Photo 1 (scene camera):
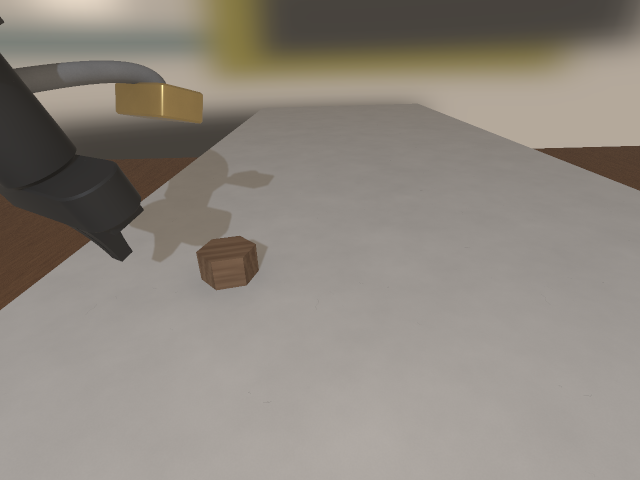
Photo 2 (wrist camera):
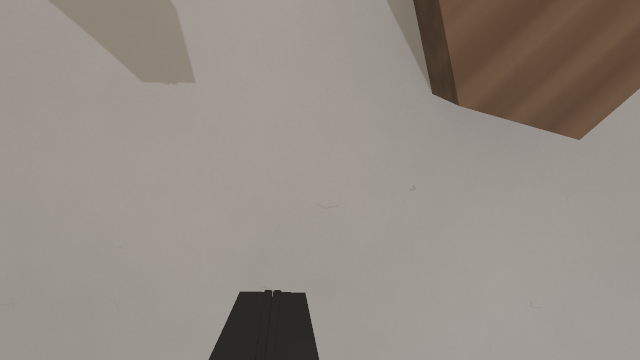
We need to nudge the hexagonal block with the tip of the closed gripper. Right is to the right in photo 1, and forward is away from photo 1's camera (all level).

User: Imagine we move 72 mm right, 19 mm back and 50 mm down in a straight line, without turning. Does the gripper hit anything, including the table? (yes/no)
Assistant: yes
